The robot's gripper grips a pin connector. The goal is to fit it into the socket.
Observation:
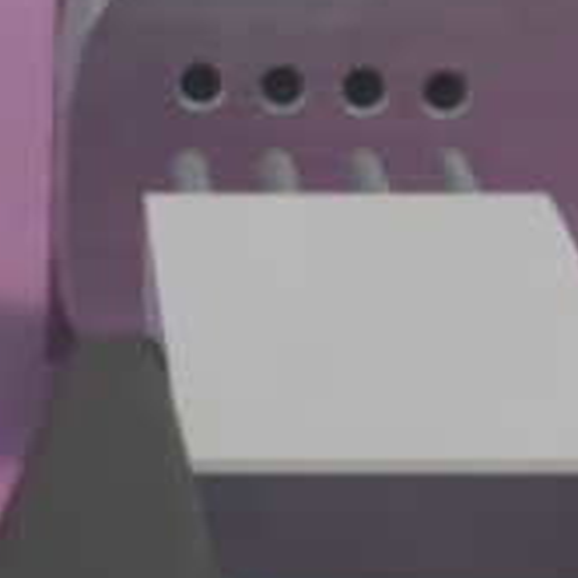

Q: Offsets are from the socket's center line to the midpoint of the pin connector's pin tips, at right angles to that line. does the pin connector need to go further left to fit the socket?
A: no

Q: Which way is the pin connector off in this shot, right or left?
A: It's off to the left.

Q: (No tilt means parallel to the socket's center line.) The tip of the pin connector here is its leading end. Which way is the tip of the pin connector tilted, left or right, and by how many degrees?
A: Left, 2 degrees

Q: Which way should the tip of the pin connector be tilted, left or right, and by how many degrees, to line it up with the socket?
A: Right, 2 degrees

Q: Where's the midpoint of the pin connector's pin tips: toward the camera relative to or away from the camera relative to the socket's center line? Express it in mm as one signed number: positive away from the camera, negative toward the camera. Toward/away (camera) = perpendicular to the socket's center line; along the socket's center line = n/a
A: 0

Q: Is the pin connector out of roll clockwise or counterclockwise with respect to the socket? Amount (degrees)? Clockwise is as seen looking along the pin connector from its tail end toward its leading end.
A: 1° counterclockwise

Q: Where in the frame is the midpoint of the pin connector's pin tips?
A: (318, 166)

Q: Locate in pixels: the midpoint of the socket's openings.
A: (323, 89)

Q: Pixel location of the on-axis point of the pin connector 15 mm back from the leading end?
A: (371, 339)

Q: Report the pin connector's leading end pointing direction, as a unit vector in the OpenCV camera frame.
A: [0.00, -0.30, 0.95]

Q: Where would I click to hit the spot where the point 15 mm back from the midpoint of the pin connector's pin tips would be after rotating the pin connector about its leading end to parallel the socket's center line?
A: (357, 338)

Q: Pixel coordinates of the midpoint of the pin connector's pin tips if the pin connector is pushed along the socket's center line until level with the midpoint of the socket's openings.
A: (303, 101)

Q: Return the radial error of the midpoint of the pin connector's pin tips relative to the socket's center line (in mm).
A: 1
